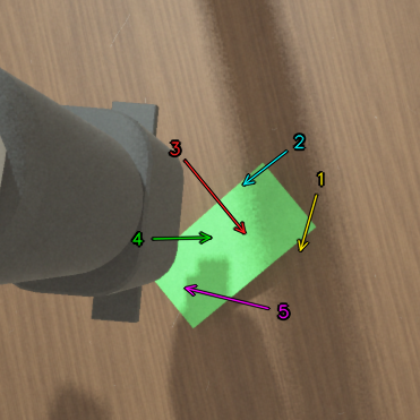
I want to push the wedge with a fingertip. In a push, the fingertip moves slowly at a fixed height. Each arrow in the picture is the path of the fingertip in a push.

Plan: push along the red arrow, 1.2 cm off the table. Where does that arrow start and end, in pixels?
From (185, 160) to (244, 232)

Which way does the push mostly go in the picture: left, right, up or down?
down

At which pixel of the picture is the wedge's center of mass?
(244, 234)

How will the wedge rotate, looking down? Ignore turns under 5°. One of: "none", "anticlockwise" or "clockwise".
none
